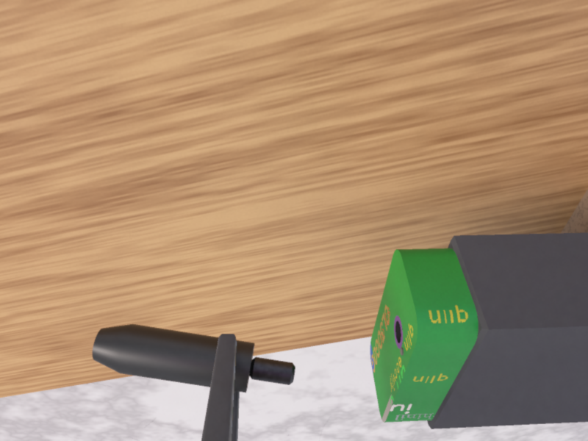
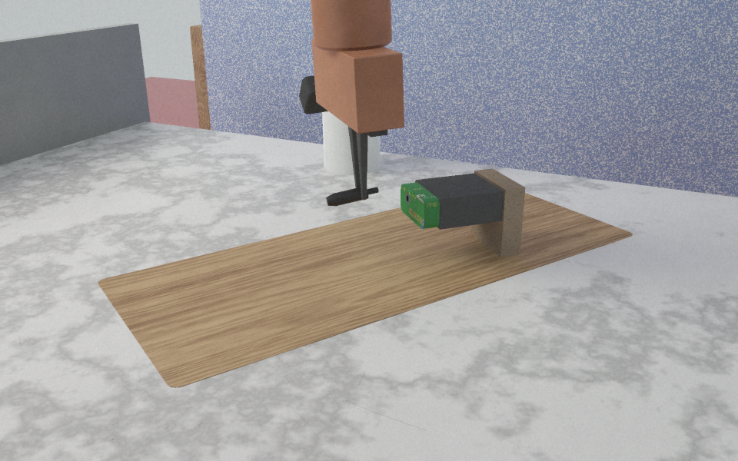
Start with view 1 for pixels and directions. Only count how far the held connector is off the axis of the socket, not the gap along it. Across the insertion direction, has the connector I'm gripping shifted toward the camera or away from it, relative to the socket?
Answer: It has shifted toward the camera.

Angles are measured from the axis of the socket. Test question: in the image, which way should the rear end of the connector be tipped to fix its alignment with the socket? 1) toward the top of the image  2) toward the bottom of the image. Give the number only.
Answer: 2

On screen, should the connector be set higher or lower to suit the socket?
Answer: higher

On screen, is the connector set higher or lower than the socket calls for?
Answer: lower
